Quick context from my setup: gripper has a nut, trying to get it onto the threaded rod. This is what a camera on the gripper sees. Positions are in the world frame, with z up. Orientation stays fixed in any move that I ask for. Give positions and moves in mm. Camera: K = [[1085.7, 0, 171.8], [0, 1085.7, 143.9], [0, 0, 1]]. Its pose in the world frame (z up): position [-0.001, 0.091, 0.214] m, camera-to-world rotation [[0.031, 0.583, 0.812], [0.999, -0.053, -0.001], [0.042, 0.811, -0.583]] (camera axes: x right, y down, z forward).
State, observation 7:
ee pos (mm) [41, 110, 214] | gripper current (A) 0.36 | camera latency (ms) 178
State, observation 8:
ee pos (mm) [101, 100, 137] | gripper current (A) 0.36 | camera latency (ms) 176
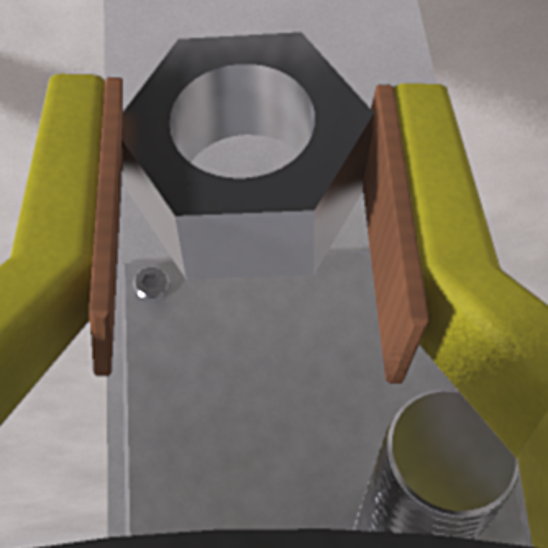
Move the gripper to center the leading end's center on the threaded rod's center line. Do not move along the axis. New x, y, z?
[101, 122, 166]
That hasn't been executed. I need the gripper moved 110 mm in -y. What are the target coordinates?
[101, -10, 137]
